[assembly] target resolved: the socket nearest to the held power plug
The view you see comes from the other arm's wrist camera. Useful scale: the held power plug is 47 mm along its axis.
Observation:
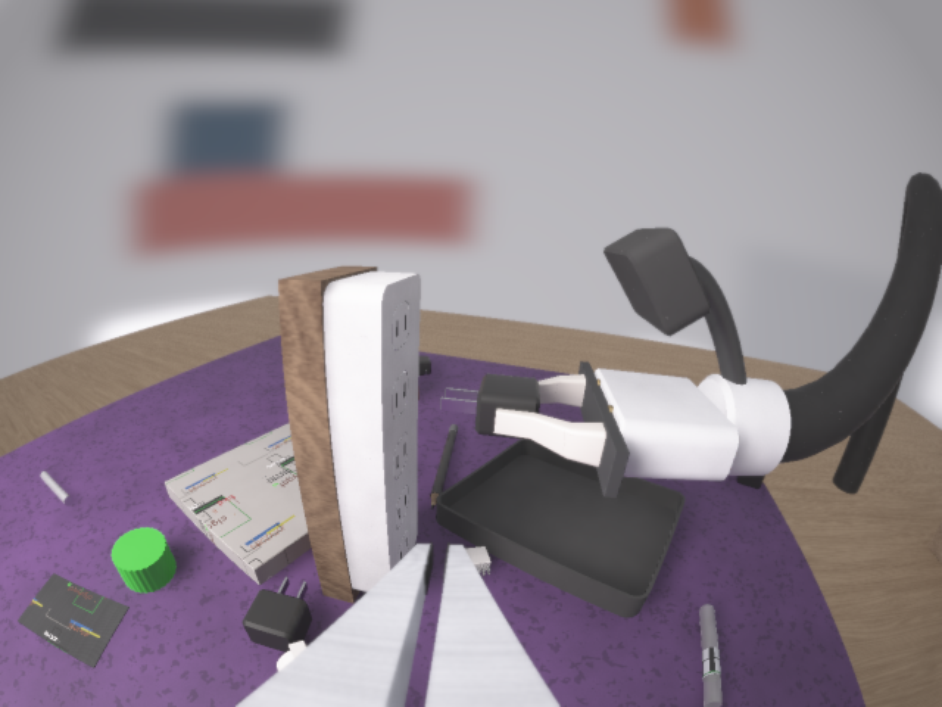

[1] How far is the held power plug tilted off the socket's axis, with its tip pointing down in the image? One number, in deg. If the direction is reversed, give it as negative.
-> +0.5
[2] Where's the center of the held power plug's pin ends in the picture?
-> x=442, y=398
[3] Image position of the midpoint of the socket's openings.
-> x=400, y=395
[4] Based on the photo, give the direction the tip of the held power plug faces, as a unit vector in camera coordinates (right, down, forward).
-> [-0.99, -0.09, 0.12]
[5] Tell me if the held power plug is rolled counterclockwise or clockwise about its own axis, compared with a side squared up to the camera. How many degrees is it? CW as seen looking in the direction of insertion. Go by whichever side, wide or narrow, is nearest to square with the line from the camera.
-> 23.9° counterclockwise
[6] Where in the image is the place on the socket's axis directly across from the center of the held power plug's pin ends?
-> x=439, y=399
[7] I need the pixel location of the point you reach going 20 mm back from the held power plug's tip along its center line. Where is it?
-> x=482, y=402
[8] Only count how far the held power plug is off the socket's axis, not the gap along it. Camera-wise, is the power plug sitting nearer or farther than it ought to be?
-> farther
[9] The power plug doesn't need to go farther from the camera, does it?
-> No, it doesn't.
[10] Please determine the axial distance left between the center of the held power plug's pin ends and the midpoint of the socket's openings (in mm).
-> 19
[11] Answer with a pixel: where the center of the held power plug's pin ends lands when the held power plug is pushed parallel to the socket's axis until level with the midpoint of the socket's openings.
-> x=406, y=394
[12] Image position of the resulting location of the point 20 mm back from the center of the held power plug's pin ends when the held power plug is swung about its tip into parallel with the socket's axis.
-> x=482, y=403
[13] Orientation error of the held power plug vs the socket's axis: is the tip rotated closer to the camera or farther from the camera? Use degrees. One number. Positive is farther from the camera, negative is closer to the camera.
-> 0.0
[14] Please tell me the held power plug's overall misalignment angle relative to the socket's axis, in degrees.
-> 0.5
